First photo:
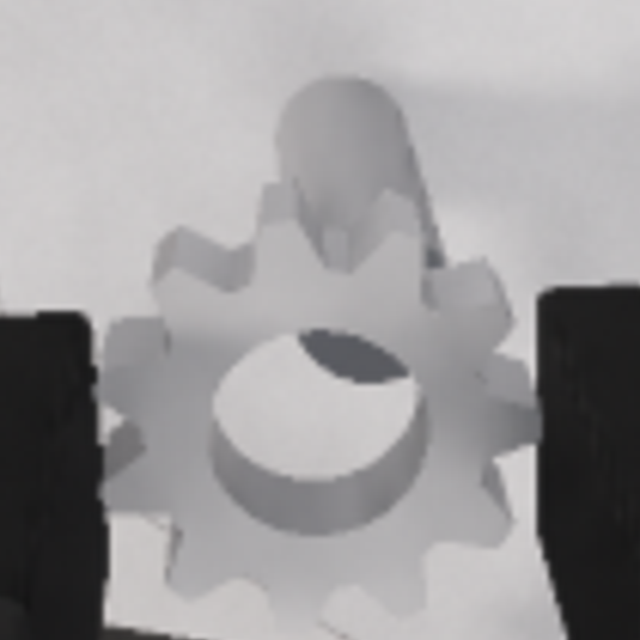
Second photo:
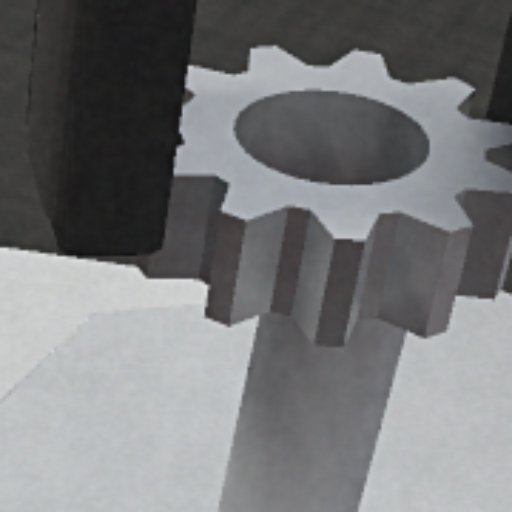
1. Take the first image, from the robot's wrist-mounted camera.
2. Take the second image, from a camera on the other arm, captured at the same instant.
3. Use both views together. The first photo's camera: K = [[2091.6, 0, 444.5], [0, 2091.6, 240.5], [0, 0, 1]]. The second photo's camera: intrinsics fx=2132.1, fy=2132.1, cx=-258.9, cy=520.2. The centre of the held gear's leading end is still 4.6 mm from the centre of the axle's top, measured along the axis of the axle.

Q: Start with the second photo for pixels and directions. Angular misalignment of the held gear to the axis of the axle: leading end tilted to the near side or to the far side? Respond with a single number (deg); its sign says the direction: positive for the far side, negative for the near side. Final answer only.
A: -1.3
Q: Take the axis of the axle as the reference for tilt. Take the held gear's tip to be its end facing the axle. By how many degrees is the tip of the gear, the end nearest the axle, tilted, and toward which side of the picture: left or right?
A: 1.7° to the right
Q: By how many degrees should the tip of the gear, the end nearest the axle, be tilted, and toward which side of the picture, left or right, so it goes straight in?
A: 1.7° to the left
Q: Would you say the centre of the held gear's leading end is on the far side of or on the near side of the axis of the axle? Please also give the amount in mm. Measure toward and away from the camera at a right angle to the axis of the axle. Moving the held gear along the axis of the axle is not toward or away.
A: 5 mm to the near side
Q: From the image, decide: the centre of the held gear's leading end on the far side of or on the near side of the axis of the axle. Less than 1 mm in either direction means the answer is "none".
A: near side
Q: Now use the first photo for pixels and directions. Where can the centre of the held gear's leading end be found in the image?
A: (314, 382)
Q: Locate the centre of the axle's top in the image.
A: (374, 307)
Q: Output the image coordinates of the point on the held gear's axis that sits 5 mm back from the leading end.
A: (316, 412)
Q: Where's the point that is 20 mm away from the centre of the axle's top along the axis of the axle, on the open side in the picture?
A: (399, 432)
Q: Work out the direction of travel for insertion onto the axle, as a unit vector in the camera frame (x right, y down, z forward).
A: [-0.10, -0.33, 0.94]
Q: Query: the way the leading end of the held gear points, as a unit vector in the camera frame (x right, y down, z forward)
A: [-0.08, -0.31, 0.95]
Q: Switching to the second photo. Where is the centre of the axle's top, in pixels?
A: (346, 265)
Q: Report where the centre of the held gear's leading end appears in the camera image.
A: (311, 239)
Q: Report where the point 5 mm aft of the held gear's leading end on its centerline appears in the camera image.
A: (322, 180)
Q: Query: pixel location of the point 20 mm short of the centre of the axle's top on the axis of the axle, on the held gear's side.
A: (403, 28)
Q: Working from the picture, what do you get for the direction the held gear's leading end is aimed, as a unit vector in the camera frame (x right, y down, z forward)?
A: [0.01, 0.77, 0.64]
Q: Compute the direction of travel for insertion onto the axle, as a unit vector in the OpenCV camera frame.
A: [-0.01, 0.75, 0.66]
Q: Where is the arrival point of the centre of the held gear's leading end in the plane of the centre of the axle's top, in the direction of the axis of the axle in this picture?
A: (299, 290)
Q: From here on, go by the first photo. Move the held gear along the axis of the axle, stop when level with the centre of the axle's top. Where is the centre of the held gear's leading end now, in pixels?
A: (311, 355)
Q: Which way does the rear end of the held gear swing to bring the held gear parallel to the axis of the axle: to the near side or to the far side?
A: far side
